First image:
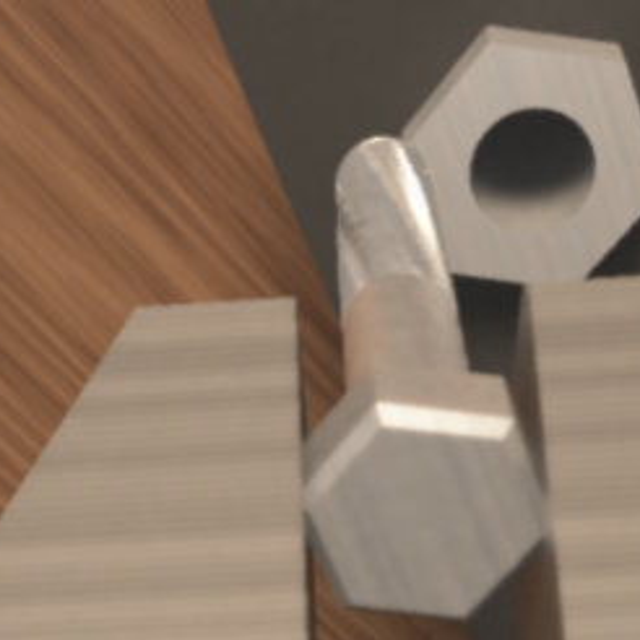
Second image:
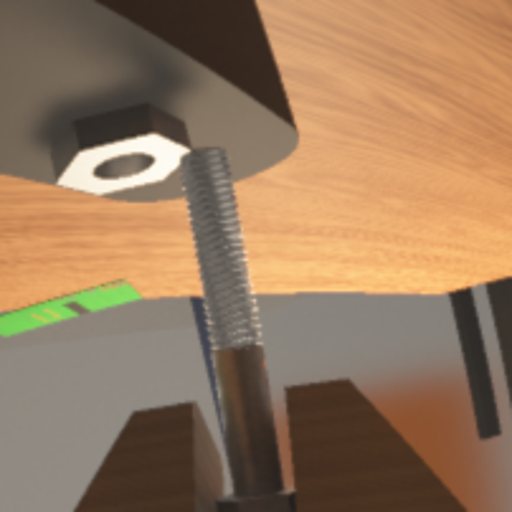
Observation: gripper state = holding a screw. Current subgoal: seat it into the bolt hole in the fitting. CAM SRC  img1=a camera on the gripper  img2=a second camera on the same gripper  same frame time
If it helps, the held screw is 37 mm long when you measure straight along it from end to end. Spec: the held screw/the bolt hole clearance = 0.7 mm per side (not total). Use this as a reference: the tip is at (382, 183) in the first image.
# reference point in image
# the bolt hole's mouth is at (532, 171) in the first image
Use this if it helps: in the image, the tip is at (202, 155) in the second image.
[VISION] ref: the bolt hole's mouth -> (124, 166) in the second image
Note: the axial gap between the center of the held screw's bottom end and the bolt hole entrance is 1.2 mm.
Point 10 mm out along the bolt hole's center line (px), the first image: (542, 236)
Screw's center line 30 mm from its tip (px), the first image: (413, 432)
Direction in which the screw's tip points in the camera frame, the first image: [0.03, -0.56, 0.83]
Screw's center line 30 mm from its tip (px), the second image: (254, 458)
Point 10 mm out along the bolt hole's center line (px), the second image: (145, 258)
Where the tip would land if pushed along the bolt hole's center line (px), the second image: (200, 144)
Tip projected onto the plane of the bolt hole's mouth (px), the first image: (383, 175)
